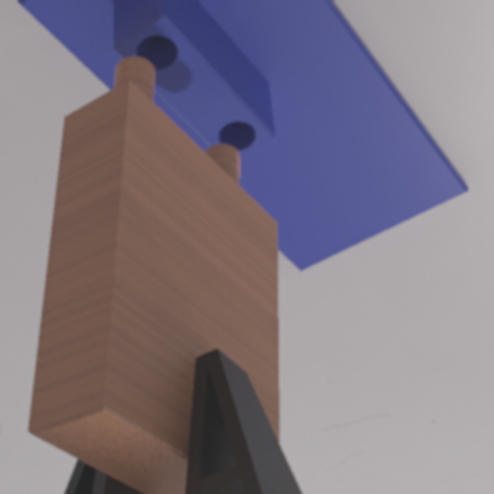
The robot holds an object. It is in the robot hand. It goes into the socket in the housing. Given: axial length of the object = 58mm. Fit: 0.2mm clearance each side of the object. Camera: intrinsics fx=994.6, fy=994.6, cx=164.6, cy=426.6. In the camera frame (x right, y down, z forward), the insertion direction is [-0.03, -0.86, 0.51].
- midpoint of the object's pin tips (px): (180, 113)
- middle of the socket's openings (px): (198, 96)
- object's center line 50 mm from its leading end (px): (166, 416)
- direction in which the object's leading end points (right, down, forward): [0.04, -0.89, 0.45]
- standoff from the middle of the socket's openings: 8.4 mm
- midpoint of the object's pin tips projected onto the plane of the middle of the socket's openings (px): (178, 74)
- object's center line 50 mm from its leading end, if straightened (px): (195, 402)
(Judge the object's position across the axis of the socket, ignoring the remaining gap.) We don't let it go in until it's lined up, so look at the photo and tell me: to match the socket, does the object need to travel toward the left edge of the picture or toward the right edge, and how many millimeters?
Toward the right edge, 2.9 mm
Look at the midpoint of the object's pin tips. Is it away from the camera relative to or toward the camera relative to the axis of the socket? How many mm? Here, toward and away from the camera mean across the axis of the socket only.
toward, 4.5 mm
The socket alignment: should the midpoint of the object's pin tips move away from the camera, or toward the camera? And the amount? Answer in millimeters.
away, 4.5 mm
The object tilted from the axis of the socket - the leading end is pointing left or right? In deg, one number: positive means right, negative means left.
4
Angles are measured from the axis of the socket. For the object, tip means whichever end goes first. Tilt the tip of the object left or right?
Left
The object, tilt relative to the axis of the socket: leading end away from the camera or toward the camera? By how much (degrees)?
toward, 4°
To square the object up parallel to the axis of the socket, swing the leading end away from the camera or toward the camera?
away
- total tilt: 6°
